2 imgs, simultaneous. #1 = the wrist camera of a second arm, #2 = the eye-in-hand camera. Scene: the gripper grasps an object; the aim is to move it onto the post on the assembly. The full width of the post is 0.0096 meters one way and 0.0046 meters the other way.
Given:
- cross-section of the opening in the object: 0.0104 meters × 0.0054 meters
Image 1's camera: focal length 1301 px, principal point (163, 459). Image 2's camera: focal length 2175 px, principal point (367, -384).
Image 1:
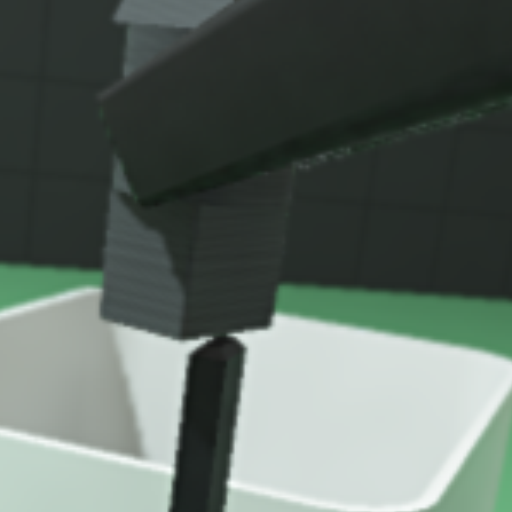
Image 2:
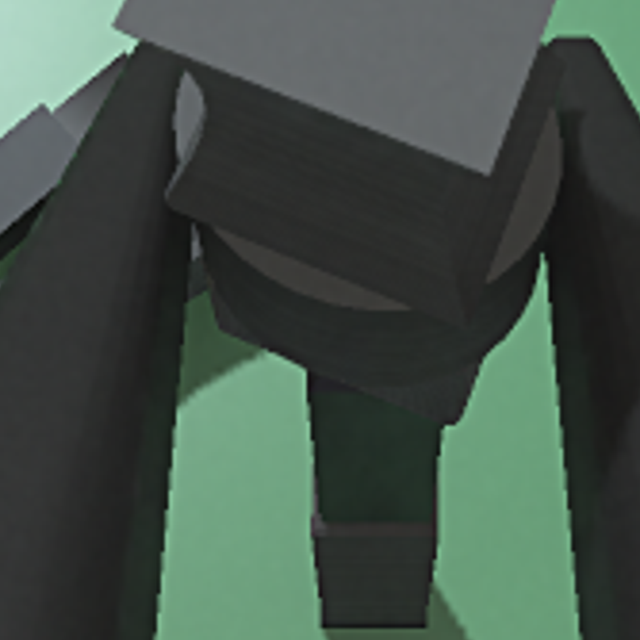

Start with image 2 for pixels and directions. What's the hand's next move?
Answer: Twist the object 22.1° anticlockwise, as seen from its upper end. Move the object 0.001 m to the right and 0.004 m toward the bottom of the picture. Then push it straight on.
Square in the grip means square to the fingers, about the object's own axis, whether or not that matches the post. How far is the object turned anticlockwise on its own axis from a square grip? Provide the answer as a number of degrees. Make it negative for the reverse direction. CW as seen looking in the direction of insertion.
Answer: -22.1
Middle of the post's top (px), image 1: (219, 340)
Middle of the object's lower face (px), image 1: (187, 323)
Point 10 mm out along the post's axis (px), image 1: (230, 255)
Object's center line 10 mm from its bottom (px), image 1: (197, 237)
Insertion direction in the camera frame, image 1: [-0.11, 0.95, 0.29]
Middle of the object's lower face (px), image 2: (368, 289)
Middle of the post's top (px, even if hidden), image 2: (377, 354)
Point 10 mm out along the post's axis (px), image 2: (378, 316)
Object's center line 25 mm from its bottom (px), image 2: (367, 173)
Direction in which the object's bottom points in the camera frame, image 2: [0.00, 0.53, 0.85]
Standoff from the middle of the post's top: 0.001 m
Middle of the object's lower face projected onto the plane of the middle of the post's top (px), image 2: (368, 295)
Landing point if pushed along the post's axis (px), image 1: (185, 335)
